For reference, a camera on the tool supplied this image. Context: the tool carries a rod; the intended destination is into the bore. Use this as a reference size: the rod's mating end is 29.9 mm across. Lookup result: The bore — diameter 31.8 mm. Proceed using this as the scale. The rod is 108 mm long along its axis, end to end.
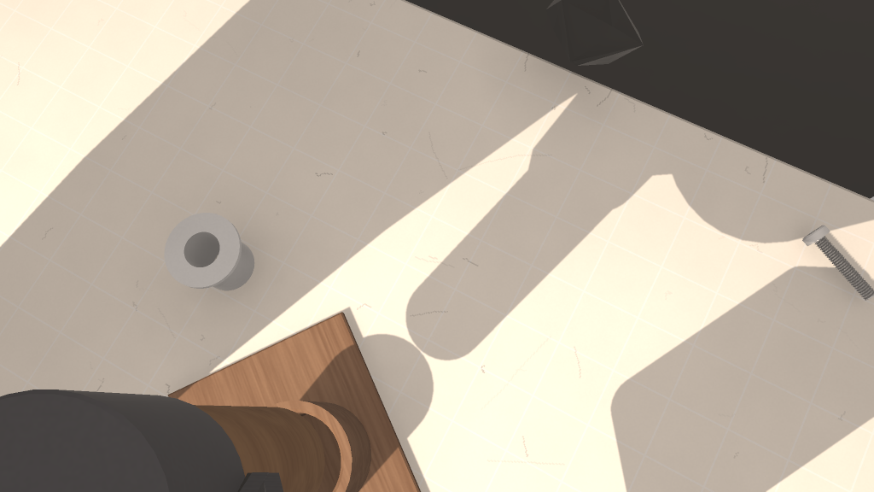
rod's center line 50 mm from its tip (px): (206, 484)
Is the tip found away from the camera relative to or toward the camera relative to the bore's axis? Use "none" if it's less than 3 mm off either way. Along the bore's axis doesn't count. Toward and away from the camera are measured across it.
toward
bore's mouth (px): (291, 463)
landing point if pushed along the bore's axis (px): (304, 455)
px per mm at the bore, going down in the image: 3.3
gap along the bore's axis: 33 mm
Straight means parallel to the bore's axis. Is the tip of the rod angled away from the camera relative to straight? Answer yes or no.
yes
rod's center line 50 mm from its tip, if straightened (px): (187, 483)
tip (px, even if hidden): (270, 463)
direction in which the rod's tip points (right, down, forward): [0.00, 0.25, 0.97]
